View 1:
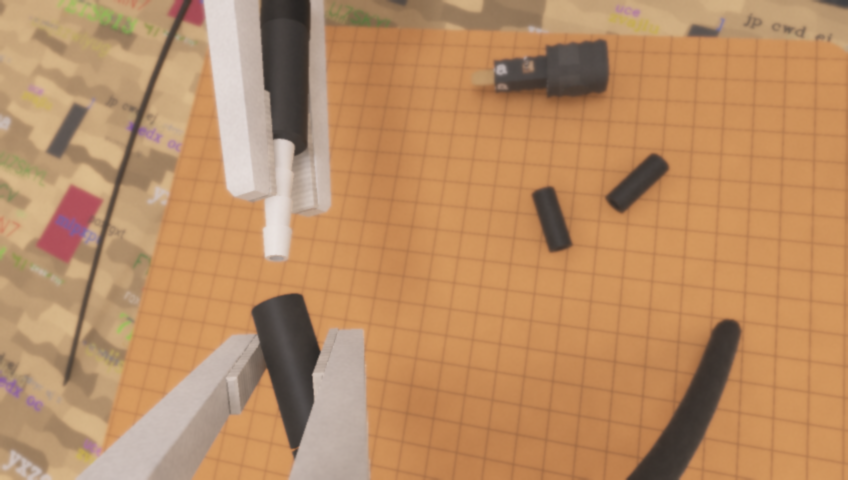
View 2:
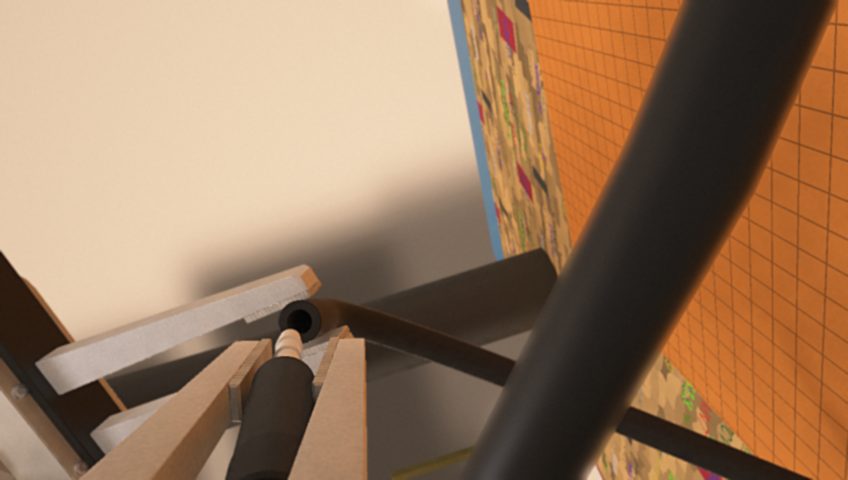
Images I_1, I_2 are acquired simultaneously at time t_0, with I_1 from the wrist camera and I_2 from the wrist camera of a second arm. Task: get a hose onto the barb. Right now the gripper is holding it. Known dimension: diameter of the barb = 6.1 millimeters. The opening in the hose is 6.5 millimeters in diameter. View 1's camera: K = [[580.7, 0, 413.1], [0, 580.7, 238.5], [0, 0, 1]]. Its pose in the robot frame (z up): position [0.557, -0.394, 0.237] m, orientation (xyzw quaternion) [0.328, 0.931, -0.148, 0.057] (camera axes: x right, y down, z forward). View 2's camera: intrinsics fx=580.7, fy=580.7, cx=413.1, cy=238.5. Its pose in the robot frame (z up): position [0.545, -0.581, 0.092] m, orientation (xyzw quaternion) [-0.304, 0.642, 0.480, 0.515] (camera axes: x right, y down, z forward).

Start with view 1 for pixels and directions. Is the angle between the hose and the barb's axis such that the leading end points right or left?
left

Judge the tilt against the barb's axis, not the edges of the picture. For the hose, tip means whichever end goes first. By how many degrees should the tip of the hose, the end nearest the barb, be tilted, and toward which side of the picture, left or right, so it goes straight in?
17.8° to the right

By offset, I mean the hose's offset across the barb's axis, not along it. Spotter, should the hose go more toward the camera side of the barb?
Yes

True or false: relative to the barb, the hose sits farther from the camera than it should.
True

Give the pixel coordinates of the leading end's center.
[277, 303]

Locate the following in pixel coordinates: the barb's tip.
[276, 258]

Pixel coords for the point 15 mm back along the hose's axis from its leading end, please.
[297, 371]

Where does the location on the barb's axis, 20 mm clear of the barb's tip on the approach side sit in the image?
[273, 353]

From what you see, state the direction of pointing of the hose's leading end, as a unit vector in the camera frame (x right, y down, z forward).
[-0.35, -0.89, 0.28]

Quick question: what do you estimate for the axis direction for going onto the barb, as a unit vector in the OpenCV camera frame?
[-0.05, -0.94, 0.35]

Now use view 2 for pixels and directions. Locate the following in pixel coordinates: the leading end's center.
[299, 321]

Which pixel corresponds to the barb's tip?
[290, 338]

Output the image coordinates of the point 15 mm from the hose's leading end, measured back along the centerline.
[311, 318]

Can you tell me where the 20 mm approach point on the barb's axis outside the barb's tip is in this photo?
[293, 314]

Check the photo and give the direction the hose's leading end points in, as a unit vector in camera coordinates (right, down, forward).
[-0.03, -0.08, -1.00]

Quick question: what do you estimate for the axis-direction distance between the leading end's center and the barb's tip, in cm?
0.91

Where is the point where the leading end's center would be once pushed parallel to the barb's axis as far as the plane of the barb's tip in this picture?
[298, 333]

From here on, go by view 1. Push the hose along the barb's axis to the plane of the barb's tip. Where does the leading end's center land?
[278, 261]

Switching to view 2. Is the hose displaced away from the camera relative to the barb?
No

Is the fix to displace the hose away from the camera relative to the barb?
Yes
